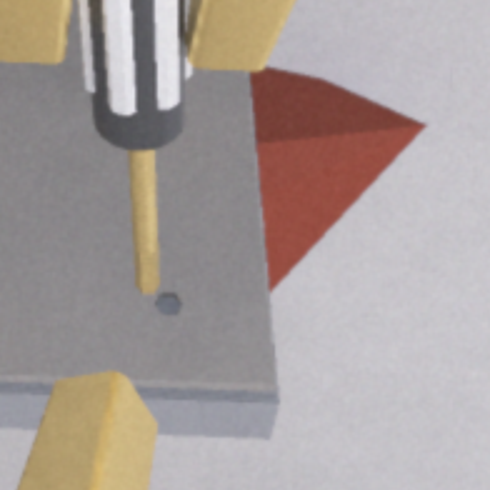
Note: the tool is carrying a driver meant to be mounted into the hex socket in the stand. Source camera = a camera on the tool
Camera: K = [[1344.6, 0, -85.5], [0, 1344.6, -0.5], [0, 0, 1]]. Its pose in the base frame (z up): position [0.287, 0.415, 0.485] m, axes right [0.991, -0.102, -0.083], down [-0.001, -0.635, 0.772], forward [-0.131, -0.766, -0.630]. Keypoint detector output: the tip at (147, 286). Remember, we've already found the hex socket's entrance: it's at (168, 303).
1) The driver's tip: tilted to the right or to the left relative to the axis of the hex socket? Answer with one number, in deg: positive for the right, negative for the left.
4

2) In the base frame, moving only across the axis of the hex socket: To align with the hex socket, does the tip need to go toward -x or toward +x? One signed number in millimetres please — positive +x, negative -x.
3.5

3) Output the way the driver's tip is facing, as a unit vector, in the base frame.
[0.05, -0.99, 0.13]

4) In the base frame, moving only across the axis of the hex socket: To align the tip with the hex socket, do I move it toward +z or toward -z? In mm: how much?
-z, 3.1 mm

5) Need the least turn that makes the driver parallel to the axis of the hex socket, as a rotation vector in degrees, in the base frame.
[7, 0, -3]

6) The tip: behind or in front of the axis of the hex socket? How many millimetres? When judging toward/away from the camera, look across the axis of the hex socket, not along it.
in front, 3.4 mm

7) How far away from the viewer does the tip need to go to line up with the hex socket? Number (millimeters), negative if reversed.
3.4

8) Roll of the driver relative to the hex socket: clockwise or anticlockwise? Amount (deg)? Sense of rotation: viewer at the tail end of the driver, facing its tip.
Can't tell exactly from this view: somewhere between 10 degrees clockwise and 19 degrees anticlockwise. I'd look again from closer, or from another side.

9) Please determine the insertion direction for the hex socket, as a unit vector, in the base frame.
[0.00, -1.00, 0.00]

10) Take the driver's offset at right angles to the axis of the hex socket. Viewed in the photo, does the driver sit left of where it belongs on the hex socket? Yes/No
Yes

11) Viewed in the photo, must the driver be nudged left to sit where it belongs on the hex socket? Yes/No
No

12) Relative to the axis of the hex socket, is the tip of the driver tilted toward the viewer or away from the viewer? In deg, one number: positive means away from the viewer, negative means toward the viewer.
-7

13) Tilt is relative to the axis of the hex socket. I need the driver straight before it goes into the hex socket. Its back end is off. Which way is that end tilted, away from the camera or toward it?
Away from the camera.

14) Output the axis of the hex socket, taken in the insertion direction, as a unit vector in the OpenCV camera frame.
[0.10, 0.64, 0.77]

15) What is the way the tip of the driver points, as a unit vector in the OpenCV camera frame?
[0.14, 0.73, 0.67]

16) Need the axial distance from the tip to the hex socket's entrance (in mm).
11.1 mm

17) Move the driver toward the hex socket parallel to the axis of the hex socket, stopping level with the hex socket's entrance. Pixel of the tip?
(145, 321)

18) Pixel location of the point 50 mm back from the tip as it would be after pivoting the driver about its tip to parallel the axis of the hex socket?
(161, 80)

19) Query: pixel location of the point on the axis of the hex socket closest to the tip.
(171, 267)

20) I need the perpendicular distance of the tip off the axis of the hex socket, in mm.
4.7 mm
